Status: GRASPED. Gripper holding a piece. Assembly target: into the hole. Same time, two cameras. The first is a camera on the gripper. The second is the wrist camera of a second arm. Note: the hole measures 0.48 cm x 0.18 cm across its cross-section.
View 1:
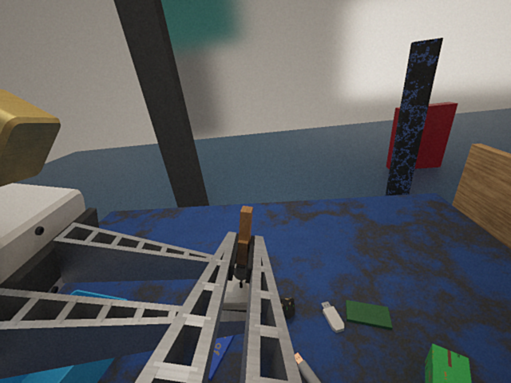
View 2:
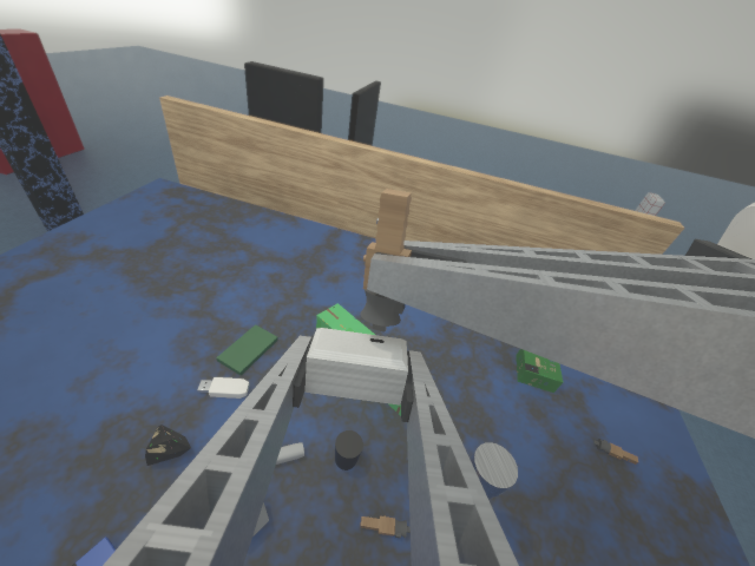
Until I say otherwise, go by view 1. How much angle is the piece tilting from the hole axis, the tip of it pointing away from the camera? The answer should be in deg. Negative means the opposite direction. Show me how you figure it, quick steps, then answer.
If it were straight, the piece would be seen about 46° from end-on
It's seen about 47° from end-on
Its tail end leans 47 - 46 = 1° farther from the camera, so its tip points closer to the camera
Answer: -1
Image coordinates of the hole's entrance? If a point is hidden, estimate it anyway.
[241, 284]
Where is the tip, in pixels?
[241, 278]
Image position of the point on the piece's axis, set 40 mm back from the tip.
[246, 213]
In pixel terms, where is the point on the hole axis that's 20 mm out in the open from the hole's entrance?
[244, 256]
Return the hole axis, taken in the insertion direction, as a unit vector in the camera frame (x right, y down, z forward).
[-0.11, 0.90, 0.41]
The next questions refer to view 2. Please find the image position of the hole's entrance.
[377, 340]
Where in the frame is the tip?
[378, 329]
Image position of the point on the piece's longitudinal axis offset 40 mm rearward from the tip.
[395, 202]
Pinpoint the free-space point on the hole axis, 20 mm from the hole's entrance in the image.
[386, 285]
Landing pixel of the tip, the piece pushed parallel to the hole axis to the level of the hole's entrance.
[377, 340]
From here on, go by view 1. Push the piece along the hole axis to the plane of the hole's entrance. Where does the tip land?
[241, 284]
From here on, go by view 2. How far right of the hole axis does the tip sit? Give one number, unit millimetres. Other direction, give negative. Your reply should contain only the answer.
0.0
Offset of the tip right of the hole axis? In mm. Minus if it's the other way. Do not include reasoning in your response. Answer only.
0.0
